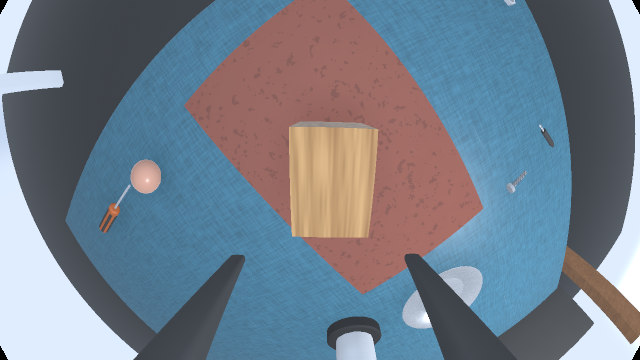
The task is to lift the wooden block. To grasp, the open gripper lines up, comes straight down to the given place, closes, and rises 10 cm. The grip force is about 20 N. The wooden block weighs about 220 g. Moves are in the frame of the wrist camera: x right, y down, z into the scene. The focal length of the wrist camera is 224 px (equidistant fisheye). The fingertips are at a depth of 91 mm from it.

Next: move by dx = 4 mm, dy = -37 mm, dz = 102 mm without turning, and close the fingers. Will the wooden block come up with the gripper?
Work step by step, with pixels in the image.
Open fingertips: [286, 177] and [367, 176]
Their height above the table: 38 mm
Way in: clear.
The fingers overlap it by 36 mm from their tips.
Width at the pads: 59 mm
Once gripped, the pads press on it head-on.
Weight: about 220 g
Center of mass: [330, 172], 3 mm horizontally from the middle of where it's gripped
The pads can hold that.
Answer: Yes.

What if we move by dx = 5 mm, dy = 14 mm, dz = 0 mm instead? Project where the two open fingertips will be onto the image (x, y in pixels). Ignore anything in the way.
[257, 286] and [410, 283]

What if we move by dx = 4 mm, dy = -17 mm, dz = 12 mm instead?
[258, 217] and [404, 215]

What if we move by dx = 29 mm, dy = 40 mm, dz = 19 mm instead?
[311, 311] and [429, 302]

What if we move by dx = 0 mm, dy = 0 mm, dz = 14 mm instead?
[253, 248] and [394, 247]
